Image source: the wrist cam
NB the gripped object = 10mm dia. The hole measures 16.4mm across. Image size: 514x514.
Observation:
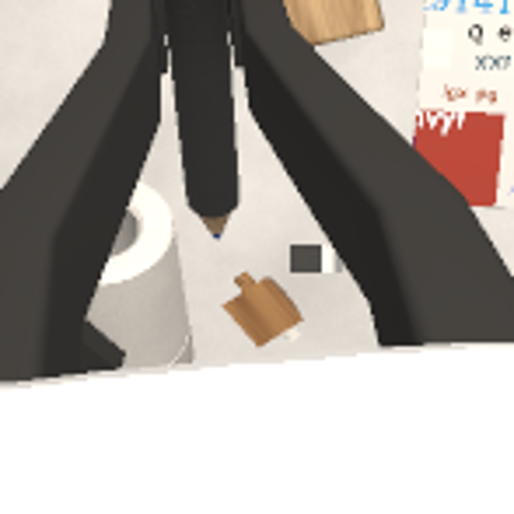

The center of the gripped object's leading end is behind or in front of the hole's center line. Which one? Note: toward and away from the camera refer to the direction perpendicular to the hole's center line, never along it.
In front

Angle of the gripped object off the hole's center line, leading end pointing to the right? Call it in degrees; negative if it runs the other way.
0

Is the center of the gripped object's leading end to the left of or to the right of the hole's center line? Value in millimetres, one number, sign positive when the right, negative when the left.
23.1

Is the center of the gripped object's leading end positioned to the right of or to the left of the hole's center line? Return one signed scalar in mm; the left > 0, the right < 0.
-23.1
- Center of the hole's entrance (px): (99, 226)
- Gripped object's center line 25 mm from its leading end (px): (209, 155)
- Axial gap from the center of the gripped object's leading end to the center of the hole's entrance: 5.9 mm
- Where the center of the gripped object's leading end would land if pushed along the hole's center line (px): (219, 255)
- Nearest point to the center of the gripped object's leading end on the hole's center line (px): (95, 208)
